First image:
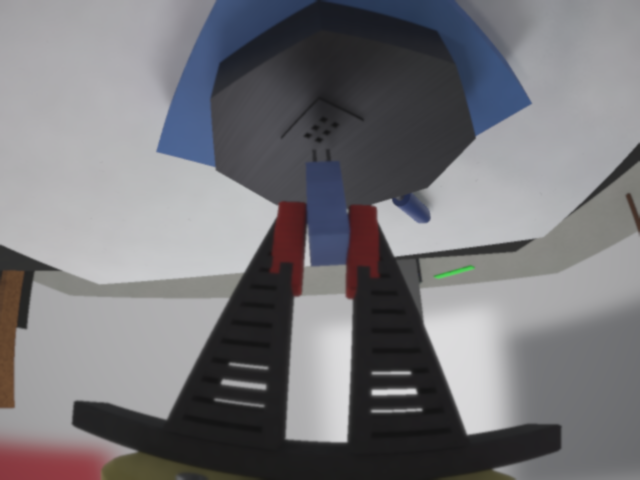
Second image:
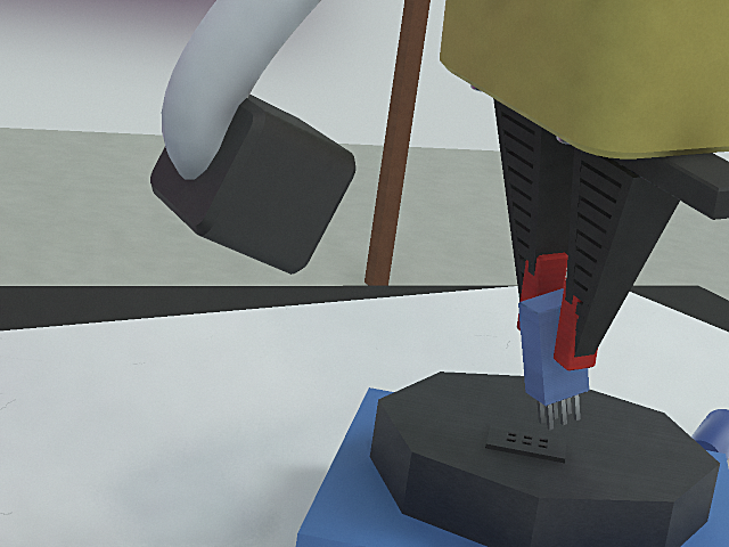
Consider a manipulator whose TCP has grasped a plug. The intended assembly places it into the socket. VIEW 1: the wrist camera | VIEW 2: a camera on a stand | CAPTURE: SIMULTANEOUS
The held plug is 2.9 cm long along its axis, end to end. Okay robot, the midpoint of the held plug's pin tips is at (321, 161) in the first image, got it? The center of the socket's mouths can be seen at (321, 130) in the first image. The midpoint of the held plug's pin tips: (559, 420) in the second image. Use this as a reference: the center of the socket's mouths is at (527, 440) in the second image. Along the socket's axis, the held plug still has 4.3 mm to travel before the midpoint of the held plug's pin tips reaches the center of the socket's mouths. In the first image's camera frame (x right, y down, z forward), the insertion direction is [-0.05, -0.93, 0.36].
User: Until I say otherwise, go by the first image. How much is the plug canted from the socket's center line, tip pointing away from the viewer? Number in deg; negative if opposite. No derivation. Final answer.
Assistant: 16
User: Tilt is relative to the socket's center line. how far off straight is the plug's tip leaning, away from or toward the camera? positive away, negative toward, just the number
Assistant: +16°
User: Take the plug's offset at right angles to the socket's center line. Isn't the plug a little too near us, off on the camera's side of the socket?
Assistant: No
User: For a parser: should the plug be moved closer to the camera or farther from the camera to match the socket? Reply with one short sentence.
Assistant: It should be moved closer to the camera.
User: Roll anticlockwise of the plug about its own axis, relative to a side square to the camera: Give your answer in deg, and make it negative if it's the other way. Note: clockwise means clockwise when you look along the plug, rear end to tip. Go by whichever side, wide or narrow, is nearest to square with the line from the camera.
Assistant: -3
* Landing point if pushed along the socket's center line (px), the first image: (320, 148)
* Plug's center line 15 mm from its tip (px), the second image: (555, 360)
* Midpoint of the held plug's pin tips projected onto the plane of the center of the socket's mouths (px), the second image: (556, 438)
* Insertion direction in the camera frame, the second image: [-0.14, 0.95, 0.26]
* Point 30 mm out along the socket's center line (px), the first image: (328, 240)
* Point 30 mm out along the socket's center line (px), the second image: (550, 311)
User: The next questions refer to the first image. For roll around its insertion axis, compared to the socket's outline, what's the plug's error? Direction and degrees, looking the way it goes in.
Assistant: Counterclockwise 35°
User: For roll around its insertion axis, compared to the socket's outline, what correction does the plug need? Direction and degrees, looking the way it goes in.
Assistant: Clockwise 35°
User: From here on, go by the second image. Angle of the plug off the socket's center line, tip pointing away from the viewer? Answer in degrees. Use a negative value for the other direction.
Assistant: 10
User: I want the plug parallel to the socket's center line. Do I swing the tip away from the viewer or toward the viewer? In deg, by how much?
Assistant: 10° toward
